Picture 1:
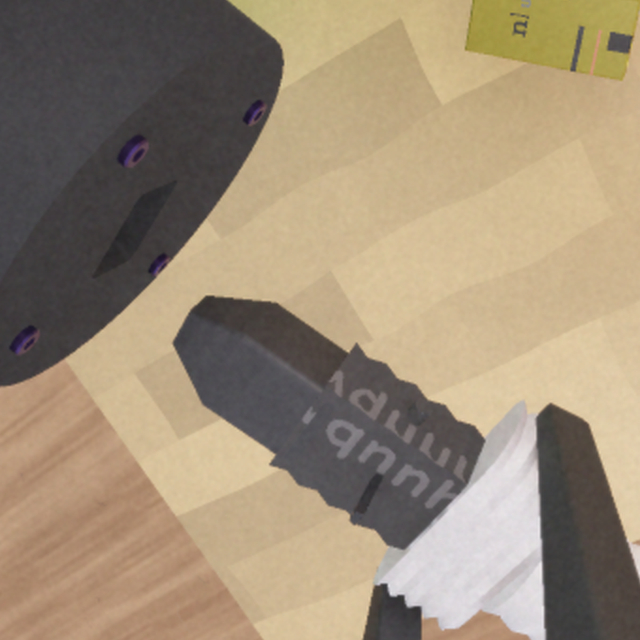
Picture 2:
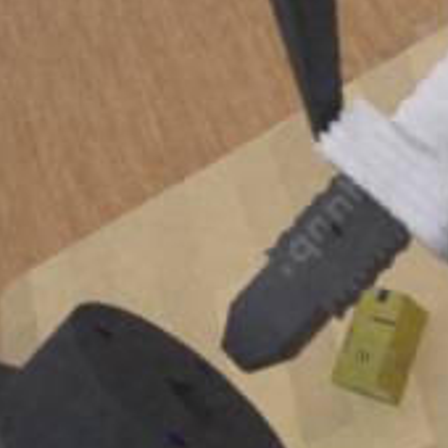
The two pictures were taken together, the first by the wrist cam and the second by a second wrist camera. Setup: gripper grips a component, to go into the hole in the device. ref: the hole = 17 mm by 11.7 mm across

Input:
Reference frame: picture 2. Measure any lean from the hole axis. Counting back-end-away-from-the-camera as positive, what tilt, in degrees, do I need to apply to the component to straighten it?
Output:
-3 degrees
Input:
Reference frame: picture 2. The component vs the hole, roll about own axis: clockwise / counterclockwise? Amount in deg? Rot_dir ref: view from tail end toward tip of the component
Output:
11 degrees counterclockwise
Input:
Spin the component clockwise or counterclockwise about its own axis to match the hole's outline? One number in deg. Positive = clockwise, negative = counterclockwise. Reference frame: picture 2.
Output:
11
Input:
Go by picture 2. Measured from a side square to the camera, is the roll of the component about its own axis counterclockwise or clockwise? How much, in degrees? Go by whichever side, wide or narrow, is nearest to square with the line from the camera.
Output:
24 degrees clockwise
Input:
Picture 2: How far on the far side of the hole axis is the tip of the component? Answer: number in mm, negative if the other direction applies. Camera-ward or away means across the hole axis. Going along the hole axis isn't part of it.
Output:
-6
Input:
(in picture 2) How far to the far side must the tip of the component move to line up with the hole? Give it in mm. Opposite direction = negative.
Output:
6
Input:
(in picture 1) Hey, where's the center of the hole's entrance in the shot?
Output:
(135, 229)
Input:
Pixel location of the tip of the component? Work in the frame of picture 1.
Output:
(189, 319)
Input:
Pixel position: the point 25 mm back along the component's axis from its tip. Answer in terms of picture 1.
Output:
(327, 414)
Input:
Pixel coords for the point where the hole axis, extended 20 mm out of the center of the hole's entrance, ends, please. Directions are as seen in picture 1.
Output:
(240, 311)
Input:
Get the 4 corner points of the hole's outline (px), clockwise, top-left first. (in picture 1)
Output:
(140, 194), (179, 178), (130, 259), (89, 281)
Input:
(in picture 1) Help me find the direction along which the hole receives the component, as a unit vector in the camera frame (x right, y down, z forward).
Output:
[-0.78, -0.62, -0.08]
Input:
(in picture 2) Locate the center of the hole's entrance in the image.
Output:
(196, 405)
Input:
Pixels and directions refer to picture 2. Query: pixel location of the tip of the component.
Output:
(235, 361)
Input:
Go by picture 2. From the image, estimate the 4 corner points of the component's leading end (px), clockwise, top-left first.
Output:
(219, 348), (229, 351), (251, 374), (241, 371)
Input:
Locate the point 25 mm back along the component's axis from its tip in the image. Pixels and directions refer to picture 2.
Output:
(311, 278)
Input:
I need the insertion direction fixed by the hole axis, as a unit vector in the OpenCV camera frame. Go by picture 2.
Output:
[-0.68, 0.73, 0.04]
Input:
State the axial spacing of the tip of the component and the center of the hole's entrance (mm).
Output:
15
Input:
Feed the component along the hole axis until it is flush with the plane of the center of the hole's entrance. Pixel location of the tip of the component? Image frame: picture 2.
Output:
(189, 411)
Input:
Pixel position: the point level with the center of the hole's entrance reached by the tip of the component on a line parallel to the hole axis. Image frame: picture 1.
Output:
(106, 255)
